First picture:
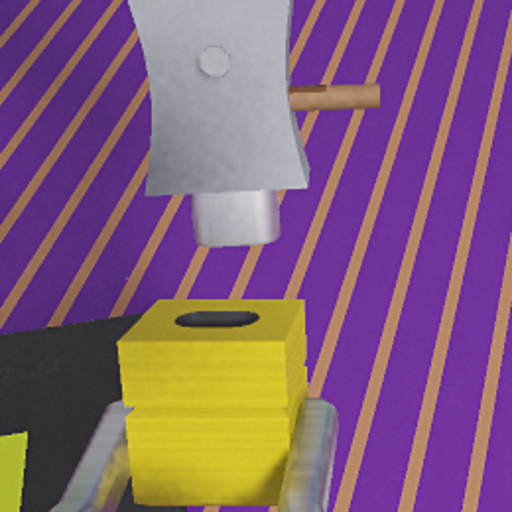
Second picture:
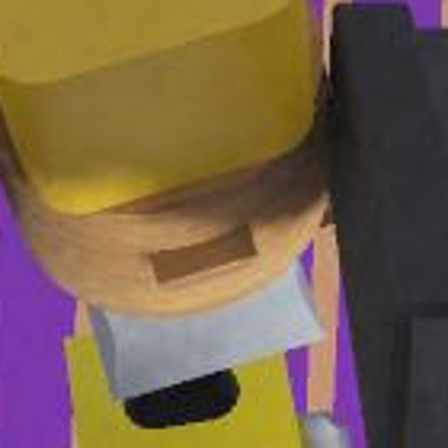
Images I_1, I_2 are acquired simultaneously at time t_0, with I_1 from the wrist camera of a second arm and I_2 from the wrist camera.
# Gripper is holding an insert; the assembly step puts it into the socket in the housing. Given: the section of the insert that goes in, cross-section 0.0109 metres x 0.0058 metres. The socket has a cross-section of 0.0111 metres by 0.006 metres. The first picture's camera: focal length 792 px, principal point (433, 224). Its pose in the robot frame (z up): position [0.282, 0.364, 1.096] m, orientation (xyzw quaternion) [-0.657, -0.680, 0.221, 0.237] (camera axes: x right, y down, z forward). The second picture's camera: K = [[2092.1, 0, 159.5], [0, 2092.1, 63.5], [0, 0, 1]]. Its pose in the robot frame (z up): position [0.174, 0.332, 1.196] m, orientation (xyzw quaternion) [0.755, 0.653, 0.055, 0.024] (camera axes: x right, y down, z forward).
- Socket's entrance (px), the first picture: (217, 319)
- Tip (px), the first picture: (238, 239)
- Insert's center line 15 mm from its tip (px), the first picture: (227, 124)
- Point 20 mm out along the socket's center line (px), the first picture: (206, 169)
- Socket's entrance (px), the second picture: (180, 395)
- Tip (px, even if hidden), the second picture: (207, 339)
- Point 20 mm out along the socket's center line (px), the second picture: (163, 307)
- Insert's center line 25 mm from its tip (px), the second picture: (180, 219)
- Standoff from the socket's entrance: 11 mm
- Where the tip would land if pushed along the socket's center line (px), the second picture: (215, 385)
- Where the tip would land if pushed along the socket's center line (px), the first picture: (243, 317)

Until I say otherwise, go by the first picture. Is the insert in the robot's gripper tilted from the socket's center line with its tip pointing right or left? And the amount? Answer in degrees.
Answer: 1 deg right

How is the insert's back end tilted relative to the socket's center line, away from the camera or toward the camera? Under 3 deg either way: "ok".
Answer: ok

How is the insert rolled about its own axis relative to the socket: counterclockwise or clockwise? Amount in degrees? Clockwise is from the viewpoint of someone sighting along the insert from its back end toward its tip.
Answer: 7 deg counterclockwise

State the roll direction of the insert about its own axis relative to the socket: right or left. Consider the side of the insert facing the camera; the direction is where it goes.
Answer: Right

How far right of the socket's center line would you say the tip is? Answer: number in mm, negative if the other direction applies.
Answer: 3

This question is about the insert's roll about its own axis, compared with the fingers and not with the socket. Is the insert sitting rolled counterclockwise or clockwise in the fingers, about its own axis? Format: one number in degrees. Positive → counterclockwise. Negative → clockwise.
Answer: 16
